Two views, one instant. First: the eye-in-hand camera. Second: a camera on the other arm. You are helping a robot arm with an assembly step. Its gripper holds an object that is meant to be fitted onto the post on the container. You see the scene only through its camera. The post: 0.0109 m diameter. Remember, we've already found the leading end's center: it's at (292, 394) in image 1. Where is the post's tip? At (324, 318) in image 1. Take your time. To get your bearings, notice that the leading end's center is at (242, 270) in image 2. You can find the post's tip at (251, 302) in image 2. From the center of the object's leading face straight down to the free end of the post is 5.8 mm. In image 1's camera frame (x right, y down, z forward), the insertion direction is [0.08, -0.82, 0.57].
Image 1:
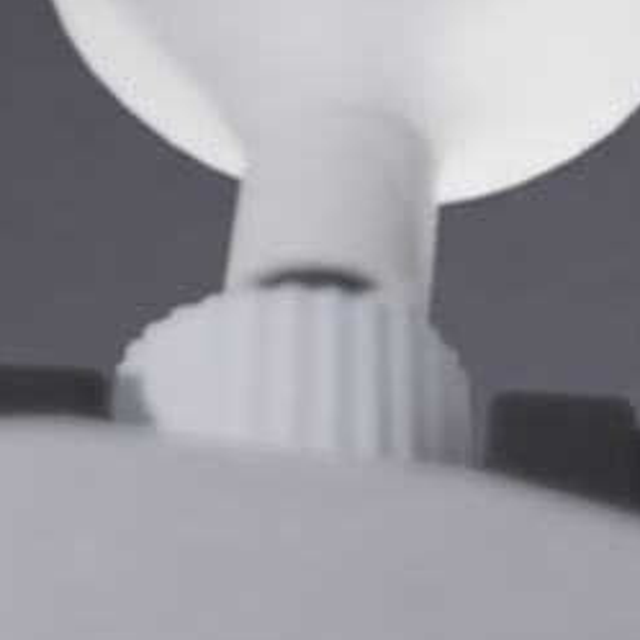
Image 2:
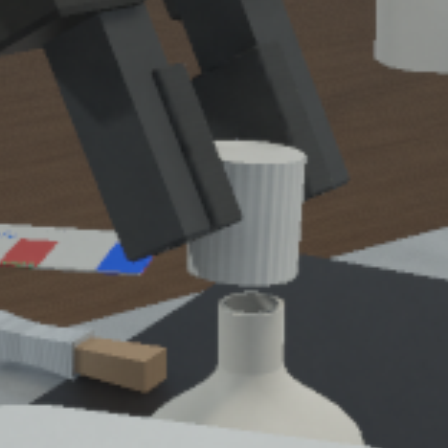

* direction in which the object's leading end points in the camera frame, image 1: [-0.02, -0.82, 0.57]
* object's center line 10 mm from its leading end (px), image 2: (246, 211)
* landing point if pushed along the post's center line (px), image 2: (242, 303)
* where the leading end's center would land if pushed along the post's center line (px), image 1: (303, 304)
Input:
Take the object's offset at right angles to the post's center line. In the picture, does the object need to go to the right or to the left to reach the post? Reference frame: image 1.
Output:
It needs to go to the right.
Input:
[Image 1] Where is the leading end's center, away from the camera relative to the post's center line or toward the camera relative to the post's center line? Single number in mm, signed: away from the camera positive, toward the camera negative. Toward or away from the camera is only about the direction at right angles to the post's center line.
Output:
-1.0
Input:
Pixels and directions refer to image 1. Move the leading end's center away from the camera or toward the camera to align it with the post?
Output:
away
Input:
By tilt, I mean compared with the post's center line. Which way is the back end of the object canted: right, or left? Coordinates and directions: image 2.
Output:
It's canted right.
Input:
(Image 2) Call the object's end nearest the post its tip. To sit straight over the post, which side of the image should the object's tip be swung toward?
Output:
Right
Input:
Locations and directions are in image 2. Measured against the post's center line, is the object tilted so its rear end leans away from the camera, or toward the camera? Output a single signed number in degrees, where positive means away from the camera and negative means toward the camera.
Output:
4
